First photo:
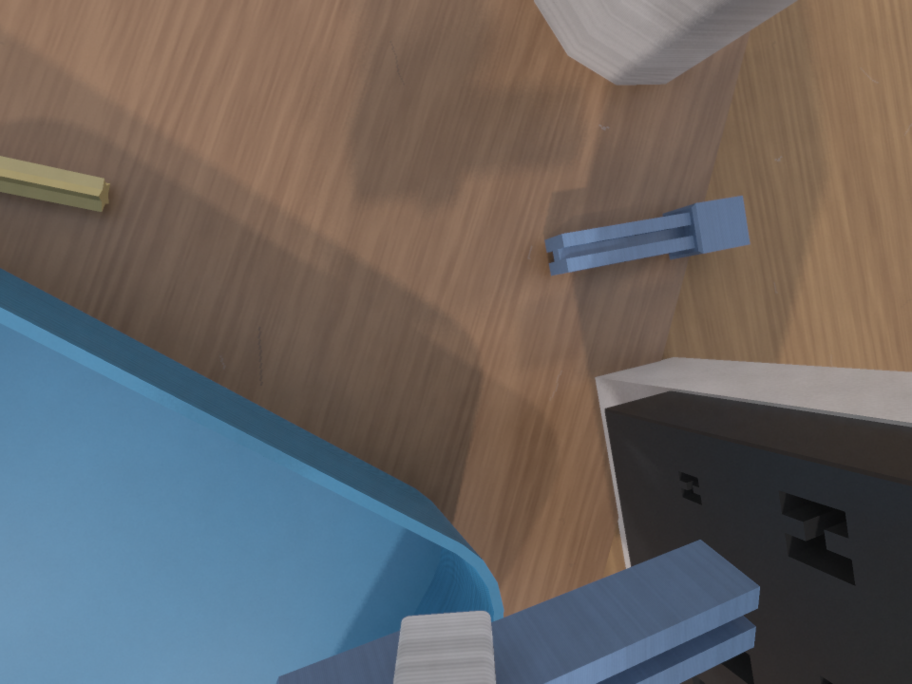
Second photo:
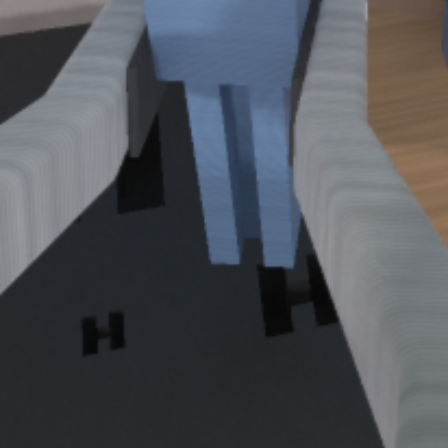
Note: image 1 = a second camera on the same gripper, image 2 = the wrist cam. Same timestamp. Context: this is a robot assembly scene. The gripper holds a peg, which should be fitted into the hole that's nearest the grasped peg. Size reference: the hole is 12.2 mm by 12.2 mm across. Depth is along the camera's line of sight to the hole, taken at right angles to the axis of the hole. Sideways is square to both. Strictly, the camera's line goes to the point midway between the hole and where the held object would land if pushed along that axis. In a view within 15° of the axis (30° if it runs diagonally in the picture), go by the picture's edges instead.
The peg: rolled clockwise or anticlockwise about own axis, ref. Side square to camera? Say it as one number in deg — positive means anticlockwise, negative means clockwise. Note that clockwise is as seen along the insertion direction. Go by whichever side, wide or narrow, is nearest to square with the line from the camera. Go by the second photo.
-14
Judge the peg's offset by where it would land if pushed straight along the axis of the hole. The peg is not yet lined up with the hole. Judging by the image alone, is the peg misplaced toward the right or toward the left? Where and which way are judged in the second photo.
Toward the left
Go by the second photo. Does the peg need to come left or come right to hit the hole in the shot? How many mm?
Right, 5.6 mm
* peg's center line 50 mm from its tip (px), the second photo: [240, 22]
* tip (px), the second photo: [258, 227]
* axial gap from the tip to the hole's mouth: 16.7 mm
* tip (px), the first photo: [726, 591]
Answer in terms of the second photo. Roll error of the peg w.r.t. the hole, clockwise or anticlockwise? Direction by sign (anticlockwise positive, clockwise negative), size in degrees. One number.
-16
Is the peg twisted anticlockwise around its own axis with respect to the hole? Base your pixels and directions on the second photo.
no
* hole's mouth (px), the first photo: [814, 535]
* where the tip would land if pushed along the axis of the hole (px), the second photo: [263, 282]
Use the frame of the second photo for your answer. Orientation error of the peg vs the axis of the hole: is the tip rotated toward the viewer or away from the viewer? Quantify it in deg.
away, 1°
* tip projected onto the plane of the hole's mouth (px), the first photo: [803, 559]
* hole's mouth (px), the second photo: [300, 292]
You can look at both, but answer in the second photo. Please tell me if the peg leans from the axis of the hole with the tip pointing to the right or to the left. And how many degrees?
0°
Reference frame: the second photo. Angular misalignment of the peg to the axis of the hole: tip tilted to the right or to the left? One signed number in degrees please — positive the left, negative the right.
0
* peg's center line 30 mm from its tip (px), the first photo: [567, 661]
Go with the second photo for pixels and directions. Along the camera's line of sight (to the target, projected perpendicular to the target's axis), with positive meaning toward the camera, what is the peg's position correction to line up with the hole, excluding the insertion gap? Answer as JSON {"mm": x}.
{"mm": 2.5}
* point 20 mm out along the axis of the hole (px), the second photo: [297, 226]
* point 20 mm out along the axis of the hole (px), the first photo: [718, 573]
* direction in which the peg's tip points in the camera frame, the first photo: [0.93, -0.21, 0.31]
